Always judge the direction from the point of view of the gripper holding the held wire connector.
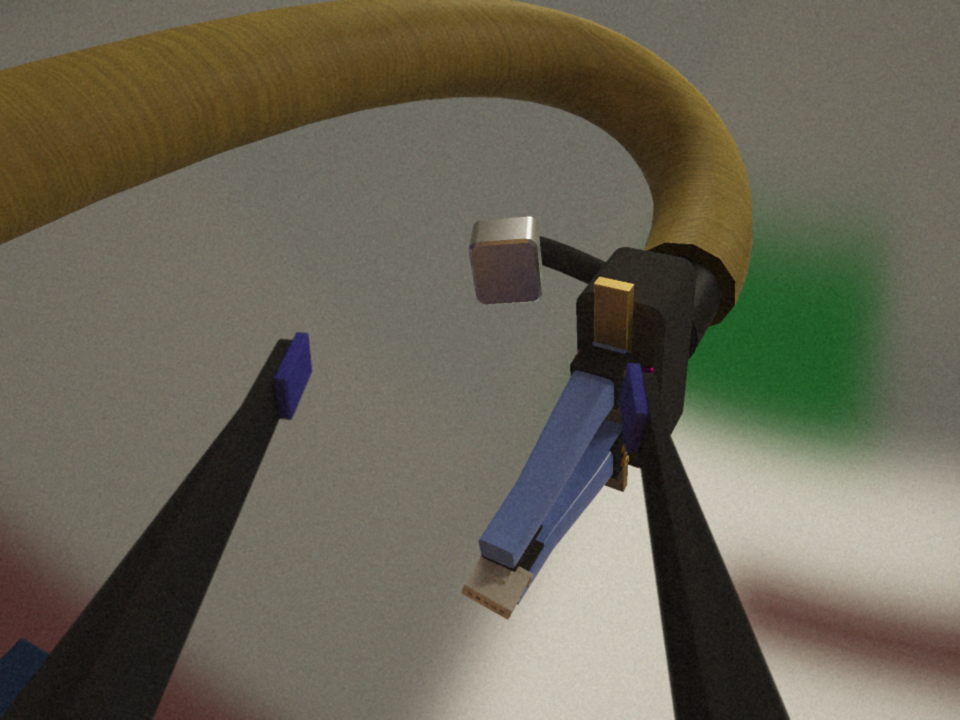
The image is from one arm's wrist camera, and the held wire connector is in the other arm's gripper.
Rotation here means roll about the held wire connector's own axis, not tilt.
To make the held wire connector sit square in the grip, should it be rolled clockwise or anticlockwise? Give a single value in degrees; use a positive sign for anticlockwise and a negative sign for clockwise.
-15
